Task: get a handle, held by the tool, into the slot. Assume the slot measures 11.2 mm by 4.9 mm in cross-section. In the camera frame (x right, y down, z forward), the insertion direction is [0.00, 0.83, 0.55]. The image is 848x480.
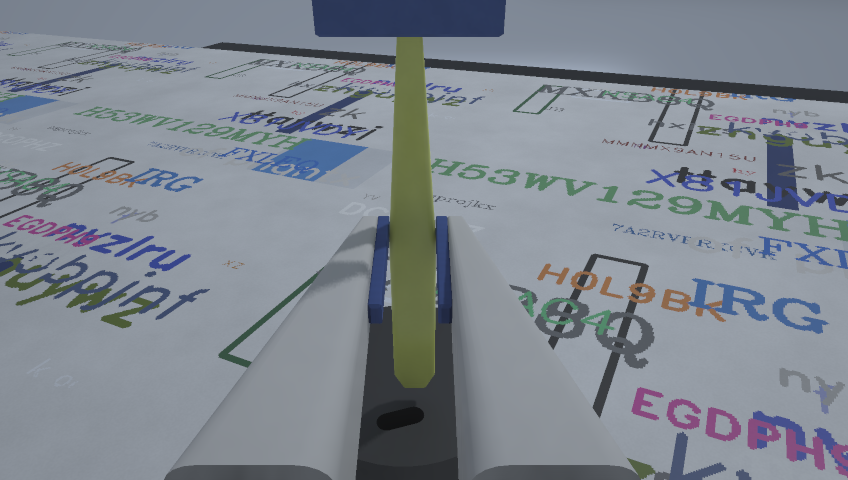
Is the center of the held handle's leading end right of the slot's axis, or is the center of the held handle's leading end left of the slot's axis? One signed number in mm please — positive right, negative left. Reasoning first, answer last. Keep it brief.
Leading end at [414, 384], slot at [400, 418]
Gap along the axis ≈ 4.0 mm
Pushed straight in, it lands at [414, 396]
Its miss has a component of 14.9 px right
Scale that way ≈ 4.27 px/mm
Offset = 14.9 / 4.27 = 3.5 mm
Answer: 3.5

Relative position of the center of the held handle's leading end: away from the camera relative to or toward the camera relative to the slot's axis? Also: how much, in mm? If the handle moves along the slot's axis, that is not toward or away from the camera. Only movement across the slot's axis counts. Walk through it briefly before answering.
Leading end at [414, 384], slot at [400, 418]
Gap along the axis ≈ 4.0 mm
Pushed straight in, it lands at [414, 396]
Its miss has a component of 21.3 px away from the camera
Scale that way ≈ 3.34 px/mm
Offset = 21.3 / 3.34 = 6.4 mm
Answer: 6.4 mm away

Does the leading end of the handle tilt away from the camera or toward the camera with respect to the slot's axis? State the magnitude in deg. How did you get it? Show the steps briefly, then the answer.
Leading end at [414, 384]
50 mm back along its center line: [412, 200]
If it were straight, that would be at [412, 200]
The difference has a component of 0.0 px away from the camera
At about 2.62 px/mm, that's 0.0 / 2.62 = 0.0 mm
Its rear end leans asin(0.0 / 50) = 0° that way
Answer: 0°

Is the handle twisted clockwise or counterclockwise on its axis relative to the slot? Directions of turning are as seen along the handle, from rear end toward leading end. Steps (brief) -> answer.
Across its leading end, its midline runs from [402, 384] to [426, 384]
Matched to the slot, that would run from [403, 387] to [426, 382]
So it's rolled about 18° clockwise
Answer: Clockwise

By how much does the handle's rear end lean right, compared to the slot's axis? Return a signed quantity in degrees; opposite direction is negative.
0

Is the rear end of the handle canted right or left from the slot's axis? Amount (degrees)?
0°
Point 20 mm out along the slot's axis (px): [398, 355]
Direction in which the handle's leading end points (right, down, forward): [0.00, 0.83, 0.55]
